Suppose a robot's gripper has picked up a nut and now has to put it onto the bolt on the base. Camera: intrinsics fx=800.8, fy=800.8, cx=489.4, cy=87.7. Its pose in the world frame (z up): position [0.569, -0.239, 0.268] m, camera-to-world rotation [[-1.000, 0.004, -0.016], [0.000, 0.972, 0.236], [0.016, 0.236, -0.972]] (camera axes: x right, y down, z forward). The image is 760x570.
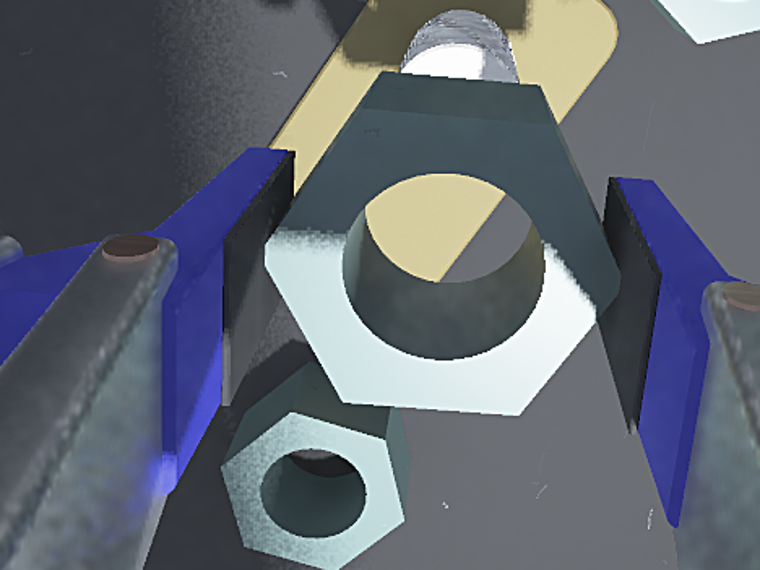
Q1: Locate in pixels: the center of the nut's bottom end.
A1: x=449, y=205
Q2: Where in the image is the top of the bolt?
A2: x=456, y=108
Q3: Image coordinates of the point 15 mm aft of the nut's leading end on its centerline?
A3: x=445, y=250
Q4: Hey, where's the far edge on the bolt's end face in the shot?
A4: x=451, y=167
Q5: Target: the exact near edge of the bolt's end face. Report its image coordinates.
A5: x=461, y=48
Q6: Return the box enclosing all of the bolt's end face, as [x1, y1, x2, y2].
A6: [394, 47, 518, 167]
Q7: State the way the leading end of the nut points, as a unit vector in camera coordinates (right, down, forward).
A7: [-0.02, -0.24, 0.97]
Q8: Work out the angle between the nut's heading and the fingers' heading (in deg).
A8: 0°
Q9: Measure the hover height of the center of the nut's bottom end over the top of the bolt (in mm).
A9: 26 mm
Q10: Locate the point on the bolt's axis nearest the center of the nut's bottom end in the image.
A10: x=451, y=156
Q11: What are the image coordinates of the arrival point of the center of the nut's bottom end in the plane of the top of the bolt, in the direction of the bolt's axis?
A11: x=454, y=150
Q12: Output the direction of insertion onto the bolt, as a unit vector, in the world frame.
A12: [0.00, 0.00, -1.00]
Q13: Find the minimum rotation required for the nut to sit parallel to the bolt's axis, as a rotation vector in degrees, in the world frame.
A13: [0, 0, 0]
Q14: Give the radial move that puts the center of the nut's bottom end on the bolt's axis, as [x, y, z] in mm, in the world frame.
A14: [-0.4, -7.6, 0.0]
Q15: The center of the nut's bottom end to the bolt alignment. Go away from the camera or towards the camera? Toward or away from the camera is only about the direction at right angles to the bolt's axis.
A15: Towards
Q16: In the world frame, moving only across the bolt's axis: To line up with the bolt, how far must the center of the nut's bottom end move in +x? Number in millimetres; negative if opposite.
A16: 0
